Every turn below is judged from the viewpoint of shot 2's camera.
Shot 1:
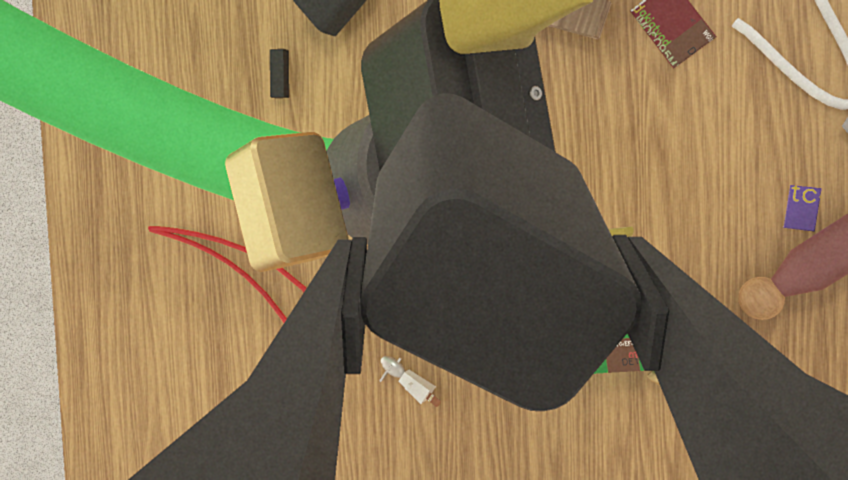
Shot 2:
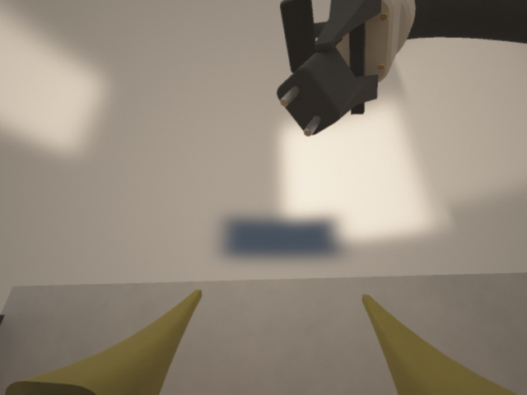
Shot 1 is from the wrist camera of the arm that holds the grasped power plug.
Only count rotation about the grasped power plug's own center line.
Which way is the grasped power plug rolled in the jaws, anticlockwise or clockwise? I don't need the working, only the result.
anticlockwise
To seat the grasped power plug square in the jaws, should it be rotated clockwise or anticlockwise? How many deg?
31 degrees clockwise
